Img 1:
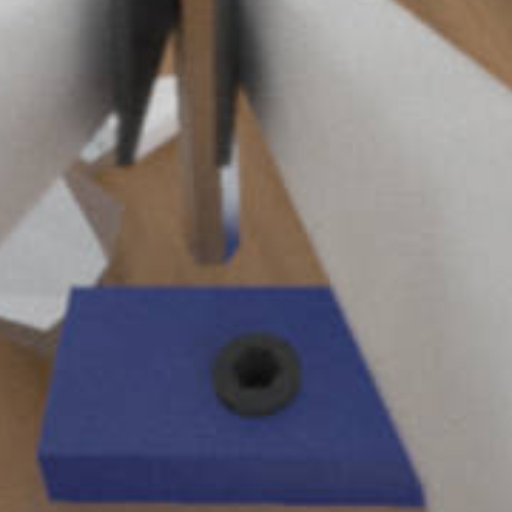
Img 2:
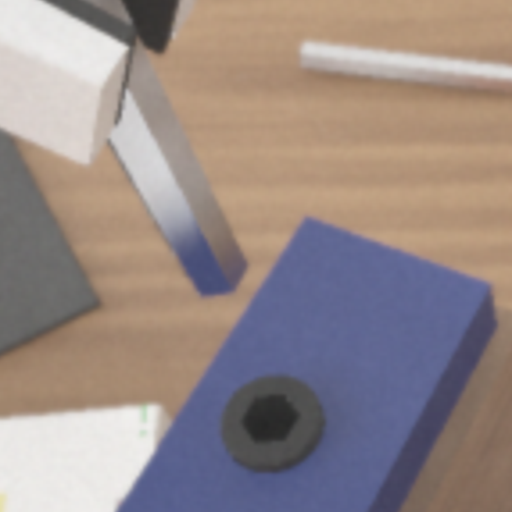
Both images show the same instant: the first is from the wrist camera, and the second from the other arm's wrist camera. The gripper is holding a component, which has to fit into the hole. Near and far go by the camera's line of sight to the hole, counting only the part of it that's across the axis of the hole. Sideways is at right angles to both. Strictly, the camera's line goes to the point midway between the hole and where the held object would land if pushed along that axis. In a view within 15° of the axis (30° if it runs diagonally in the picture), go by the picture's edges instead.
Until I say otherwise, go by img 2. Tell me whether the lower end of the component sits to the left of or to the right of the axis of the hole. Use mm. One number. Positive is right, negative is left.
1.7
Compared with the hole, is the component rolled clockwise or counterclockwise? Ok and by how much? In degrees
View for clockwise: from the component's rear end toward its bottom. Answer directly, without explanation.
counterclockwise, 2 deg
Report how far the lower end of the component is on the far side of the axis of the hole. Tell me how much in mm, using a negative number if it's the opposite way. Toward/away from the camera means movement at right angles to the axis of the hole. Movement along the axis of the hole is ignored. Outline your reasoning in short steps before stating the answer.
Img 2: bottom at (217, 272), hole at (270, 418)
Img 1: bottom at (212, 249), hole at (256, 368)
Let g be the gap along the axis, d the offset away from img 2's camera, and s the offset to the right in img 2
s ≈ 1.7 mm
In img 2 it looks 16.3 mm out along the axis: 0.47 g + 0.88 d - 0.01 s = 16.3
In img 1 it looks 14.6 mm out along the axis: 0.57 g - 0.57 d + 0.59 s = 14.6
Solving: g = 27.6 mm, d = 3.8 mm
=> 3.8
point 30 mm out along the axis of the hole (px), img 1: (241, 223)
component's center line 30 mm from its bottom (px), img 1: (204, 69)
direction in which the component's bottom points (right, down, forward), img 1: [0.00, 0.81, 0.59]
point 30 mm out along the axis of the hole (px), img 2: (209, 294)
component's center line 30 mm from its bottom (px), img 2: (131, 110)
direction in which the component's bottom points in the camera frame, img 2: [0.00, 0.48, 0.88]
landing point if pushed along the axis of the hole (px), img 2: (271, 387)
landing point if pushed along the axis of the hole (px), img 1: (228, 380)
